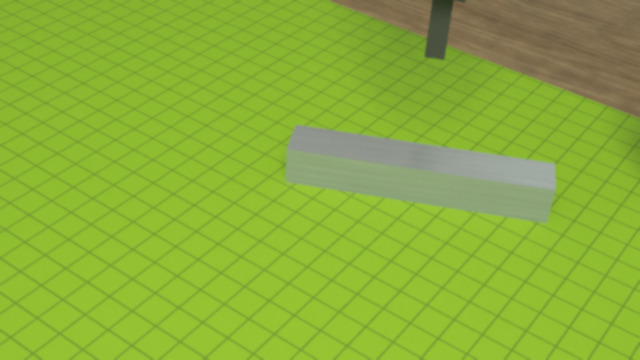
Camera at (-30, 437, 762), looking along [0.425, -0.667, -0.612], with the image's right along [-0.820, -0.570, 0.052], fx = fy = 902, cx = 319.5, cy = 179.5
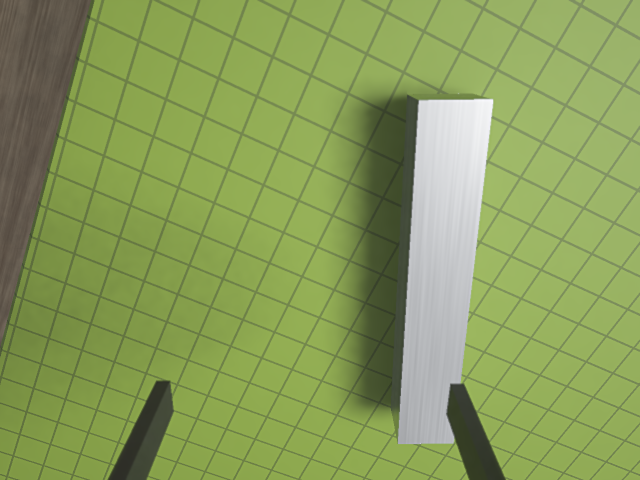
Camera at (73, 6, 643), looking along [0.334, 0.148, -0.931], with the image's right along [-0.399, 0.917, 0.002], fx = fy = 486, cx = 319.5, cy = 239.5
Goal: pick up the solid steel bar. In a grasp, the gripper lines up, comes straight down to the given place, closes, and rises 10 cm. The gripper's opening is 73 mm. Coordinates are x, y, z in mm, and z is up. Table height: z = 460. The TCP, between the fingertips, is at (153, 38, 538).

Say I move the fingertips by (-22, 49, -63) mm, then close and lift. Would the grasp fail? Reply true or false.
false

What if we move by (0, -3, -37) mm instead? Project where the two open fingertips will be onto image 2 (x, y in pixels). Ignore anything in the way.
(195, 319) and (413, 322)

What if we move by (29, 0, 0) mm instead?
(142, 470) and (398, 472)

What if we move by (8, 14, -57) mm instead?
(244, 324) and (434, 326)

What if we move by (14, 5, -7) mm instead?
(181, 418) and (432, 420)
